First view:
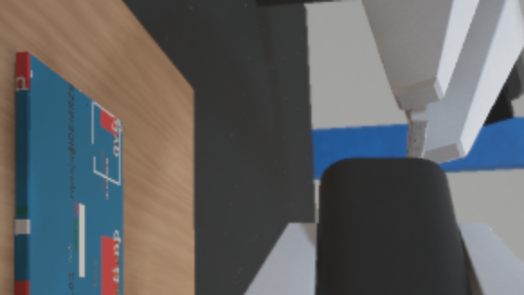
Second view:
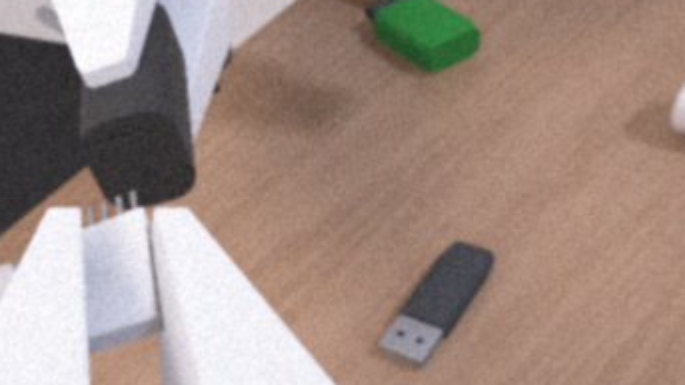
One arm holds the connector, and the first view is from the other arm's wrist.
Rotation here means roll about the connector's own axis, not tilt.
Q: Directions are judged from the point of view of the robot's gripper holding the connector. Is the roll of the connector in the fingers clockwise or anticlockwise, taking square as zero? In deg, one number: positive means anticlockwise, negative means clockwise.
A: +25

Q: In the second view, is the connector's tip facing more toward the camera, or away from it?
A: Away

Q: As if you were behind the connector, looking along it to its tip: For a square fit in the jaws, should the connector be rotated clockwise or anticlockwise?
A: Clockwise
